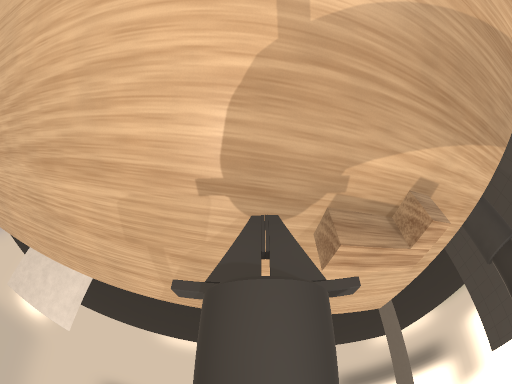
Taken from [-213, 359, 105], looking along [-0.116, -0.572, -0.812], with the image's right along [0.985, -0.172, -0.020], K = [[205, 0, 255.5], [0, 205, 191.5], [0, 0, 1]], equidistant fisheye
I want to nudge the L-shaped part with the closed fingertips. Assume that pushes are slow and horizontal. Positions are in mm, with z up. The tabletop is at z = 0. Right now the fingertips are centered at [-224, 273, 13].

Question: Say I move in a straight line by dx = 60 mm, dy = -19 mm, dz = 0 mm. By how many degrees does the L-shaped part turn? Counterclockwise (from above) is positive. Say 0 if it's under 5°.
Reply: 0
